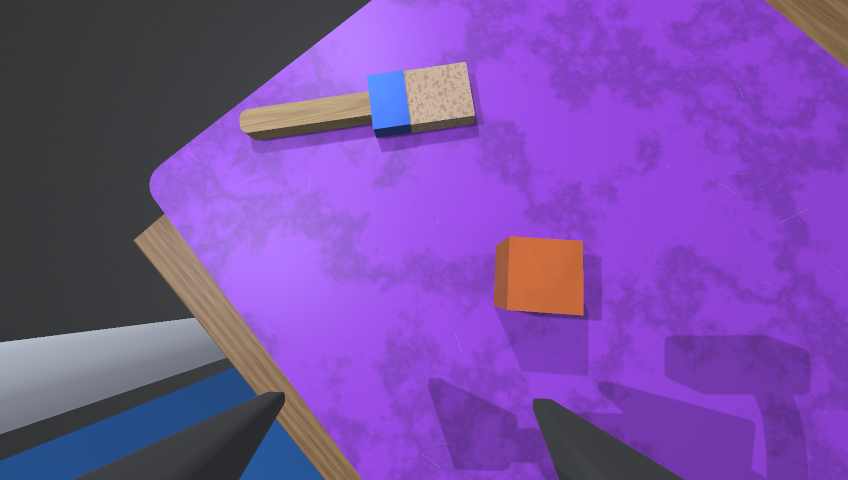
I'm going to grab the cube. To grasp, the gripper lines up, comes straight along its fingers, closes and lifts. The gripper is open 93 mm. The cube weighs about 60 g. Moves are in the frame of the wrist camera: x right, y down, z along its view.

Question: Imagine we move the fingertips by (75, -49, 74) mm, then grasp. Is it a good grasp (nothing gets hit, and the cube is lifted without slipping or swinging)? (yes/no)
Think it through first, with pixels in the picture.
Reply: Open fingertips: (460, 257) and (616, 258)
Their height above the table: 25 mm
Way in: clear.
The fingers overlap it by 17 mm from their tips.
Width at the pads: 40 mm
Once gripped, the pads press on it head-on.
Weight: about 60 g
Center of mass: (534, 276)
The pads can hold that.
Answer: yes
